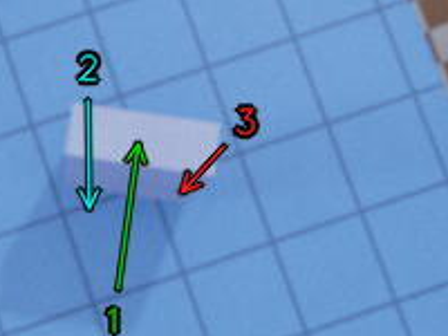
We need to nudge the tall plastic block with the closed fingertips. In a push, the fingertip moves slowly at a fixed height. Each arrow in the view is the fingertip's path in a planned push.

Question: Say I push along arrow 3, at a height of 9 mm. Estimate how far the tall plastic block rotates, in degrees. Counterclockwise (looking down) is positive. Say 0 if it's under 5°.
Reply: -9
